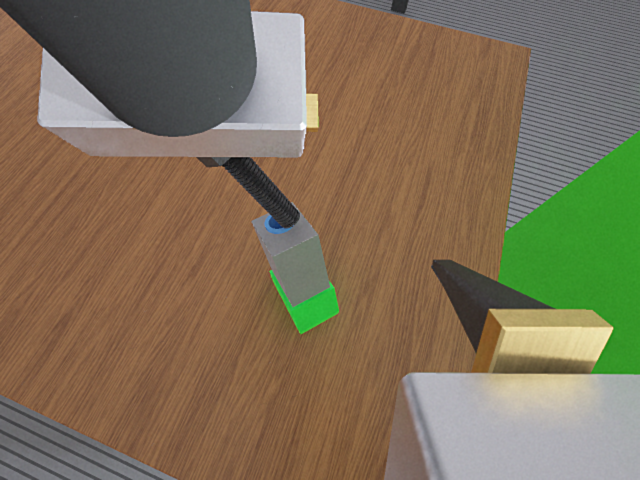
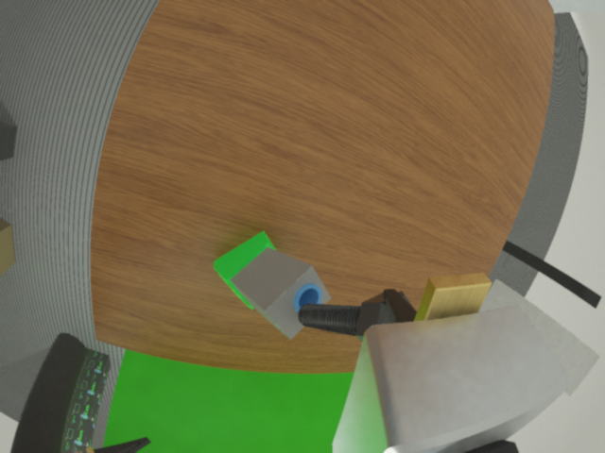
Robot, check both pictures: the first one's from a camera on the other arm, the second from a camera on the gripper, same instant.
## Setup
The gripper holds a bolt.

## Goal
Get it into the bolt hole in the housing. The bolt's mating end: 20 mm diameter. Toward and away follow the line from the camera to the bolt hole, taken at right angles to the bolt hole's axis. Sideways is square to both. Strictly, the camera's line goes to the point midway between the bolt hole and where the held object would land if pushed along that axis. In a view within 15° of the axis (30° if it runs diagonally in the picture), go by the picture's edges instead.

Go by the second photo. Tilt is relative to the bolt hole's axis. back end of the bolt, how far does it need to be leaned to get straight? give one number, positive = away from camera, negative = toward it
+17.3°
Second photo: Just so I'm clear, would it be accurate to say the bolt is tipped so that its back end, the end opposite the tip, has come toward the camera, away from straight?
Yes
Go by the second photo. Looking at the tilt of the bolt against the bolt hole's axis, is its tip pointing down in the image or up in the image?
Down
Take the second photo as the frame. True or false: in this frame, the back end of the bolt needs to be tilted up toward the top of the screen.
False
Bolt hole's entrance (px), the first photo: (279, 220)
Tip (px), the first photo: (291, 219)
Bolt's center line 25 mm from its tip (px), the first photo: (273, 200)
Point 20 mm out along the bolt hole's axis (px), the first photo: (273, 203)
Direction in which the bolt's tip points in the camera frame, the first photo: [0.52, 0.57, 0.64]
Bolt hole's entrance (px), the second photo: (309, 299)
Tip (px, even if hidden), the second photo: (307, 315)
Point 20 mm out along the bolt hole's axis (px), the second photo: (324, 308)
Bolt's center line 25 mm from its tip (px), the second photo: (325, 317)
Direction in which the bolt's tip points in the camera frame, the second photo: [-0.49, 0.23, 0.84]
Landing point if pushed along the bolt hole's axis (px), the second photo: (305, 313)
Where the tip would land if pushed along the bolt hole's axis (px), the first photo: (291, 222)
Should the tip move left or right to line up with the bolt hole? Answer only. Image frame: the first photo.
Left
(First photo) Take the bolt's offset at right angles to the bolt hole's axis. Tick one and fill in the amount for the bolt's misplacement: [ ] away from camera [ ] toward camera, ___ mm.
Toward camera, 7.5 mm
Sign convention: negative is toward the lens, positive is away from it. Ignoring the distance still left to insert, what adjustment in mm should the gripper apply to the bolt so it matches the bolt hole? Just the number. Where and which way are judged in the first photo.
7.5
